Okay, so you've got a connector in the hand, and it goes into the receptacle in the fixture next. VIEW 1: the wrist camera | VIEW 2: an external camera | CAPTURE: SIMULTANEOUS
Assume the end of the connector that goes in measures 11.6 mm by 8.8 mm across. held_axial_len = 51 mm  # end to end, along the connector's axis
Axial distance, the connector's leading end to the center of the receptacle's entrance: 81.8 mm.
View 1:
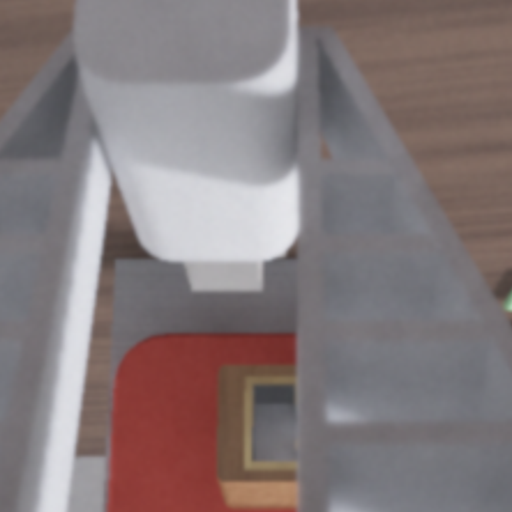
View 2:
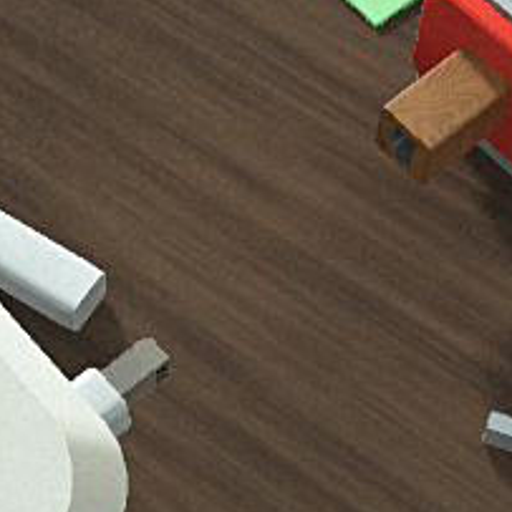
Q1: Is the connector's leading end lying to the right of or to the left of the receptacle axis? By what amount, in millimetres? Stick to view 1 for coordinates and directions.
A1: 4 mm left
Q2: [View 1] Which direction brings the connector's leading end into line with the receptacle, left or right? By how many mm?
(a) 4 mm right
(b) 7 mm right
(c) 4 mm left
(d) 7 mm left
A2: a
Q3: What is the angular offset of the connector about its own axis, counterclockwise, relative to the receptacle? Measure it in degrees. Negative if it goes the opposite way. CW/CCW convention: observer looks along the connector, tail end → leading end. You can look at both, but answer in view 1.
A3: 0
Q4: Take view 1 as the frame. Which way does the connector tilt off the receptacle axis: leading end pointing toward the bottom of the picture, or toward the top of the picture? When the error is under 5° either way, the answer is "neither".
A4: neither
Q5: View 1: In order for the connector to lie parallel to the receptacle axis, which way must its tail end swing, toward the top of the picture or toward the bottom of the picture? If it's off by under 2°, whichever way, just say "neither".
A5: neither
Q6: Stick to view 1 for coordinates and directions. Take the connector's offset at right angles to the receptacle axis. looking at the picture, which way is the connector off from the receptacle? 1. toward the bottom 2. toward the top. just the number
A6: 2
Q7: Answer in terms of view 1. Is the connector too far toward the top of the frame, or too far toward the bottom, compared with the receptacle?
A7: Too far toward the top
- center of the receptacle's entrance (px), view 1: (274, 422)
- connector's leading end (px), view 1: (227, 233)
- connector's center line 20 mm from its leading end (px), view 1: (214, 158)
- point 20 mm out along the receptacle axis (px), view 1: (272, 394)
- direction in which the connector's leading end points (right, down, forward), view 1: [0.01, 0.38, 0.93]
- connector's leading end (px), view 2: (160, 357)
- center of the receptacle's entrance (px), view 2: (402, 147)
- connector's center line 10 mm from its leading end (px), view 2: (127, 383)
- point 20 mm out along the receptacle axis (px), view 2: (344, 192)
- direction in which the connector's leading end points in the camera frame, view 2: [0.75, -0.56, 0.35]
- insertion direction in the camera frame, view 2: [0.76, -0.55, 0.34]
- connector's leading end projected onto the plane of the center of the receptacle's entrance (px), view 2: (411, 161)
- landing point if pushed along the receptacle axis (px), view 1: (251, 405)
